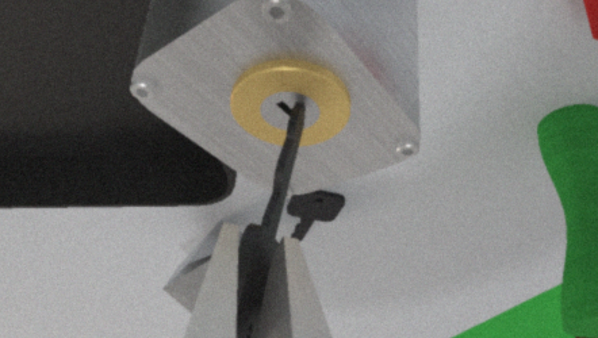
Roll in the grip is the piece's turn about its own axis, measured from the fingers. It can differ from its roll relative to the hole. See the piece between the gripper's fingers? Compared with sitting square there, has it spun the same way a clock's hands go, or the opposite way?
It has spun the opposite way to a clock's hands, by 24.4°.
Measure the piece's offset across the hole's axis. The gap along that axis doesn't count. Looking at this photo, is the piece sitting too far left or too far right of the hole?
It's sitting too far right.
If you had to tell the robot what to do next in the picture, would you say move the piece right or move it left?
I'd say move it left.
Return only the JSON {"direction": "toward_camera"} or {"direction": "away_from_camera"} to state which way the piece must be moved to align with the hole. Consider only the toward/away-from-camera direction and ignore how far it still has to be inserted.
{"direction": "away_from_camera"}
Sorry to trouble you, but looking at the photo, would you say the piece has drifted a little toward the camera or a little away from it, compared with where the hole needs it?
toward
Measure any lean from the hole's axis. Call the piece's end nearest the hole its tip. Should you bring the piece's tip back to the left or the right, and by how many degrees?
The left, 8.7°
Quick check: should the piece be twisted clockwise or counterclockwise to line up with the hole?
counterclockwise
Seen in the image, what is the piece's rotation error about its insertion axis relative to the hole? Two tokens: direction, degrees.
clockwise 30.6
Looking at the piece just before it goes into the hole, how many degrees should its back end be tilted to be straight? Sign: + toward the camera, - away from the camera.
+14.5°
